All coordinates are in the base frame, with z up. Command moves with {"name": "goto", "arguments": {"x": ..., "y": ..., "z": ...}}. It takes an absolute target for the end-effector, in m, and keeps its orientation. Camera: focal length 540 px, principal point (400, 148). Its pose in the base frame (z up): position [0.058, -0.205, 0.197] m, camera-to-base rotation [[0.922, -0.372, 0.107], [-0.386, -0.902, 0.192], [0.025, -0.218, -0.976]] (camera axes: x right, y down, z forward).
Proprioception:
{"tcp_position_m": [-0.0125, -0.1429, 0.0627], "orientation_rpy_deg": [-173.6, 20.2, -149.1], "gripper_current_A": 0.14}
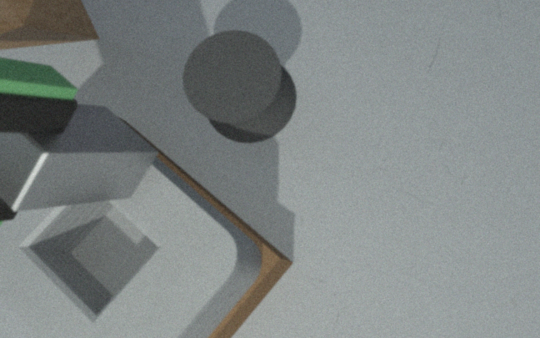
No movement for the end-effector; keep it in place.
{"name": "goto", "arguments": {"x": -0.0125, "y": -0.1429, "z": 0.0627}}
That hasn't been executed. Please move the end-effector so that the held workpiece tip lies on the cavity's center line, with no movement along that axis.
{"name": "goto", "arguments": {"x": -0.0296, "y": -0.1653, "z": 0.0640}}
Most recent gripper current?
0.14 A
